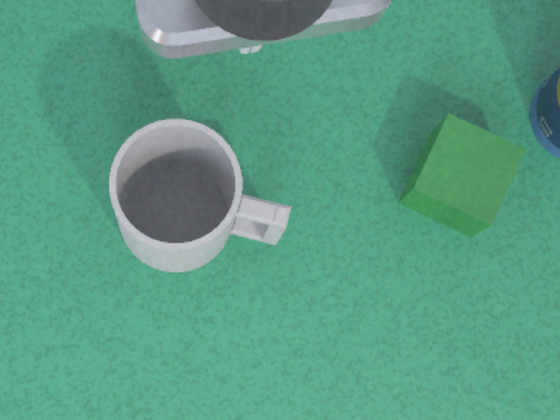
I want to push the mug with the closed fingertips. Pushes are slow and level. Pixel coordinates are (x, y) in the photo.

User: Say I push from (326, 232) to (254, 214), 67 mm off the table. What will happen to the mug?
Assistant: It slides along with almost no turn.
